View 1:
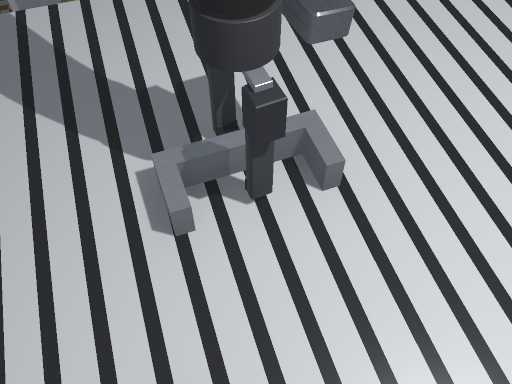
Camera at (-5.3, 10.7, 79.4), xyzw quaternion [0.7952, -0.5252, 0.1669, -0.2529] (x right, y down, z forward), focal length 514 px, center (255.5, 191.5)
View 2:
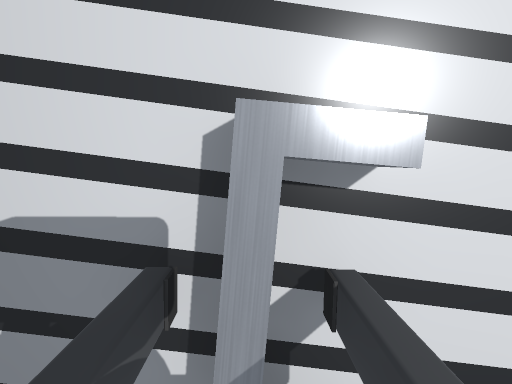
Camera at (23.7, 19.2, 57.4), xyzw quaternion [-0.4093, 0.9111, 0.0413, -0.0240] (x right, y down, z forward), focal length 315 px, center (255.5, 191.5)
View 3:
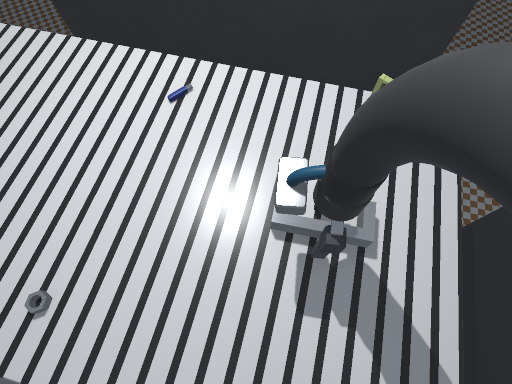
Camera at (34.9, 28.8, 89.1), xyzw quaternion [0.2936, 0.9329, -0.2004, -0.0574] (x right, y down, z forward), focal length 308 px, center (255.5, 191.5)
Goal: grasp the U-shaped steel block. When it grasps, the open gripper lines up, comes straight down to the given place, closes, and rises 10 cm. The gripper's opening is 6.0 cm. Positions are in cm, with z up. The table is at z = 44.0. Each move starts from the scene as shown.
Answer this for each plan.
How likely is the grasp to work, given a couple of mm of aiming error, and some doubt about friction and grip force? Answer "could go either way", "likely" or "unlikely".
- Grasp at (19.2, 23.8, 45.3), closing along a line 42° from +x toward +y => likely
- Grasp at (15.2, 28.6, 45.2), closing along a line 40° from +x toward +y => unlikely
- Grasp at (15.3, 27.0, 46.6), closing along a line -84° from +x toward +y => could go either way
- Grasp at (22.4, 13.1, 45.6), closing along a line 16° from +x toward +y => unlikely
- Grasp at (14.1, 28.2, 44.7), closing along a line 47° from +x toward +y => unlikely
